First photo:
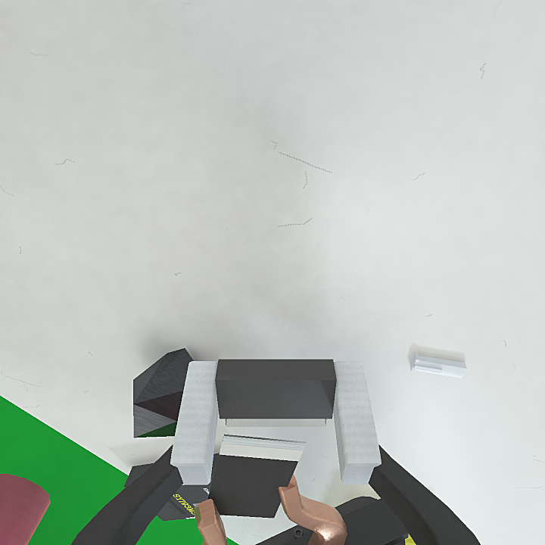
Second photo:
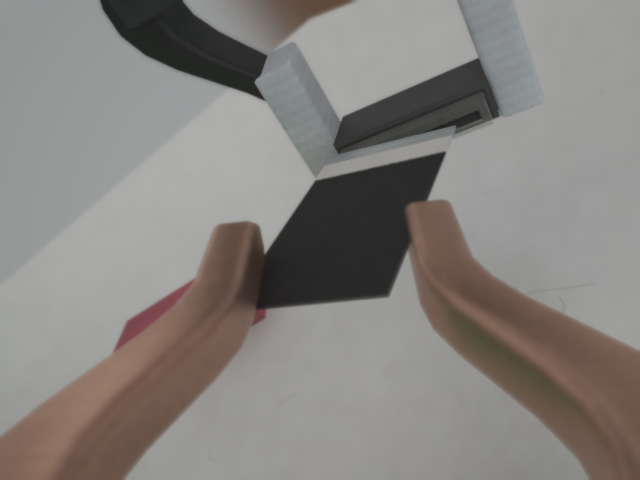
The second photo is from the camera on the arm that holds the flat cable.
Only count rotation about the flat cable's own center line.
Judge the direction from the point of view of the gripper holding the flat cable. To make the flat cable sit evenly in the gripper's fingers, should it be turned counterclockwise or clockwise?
Clockwise
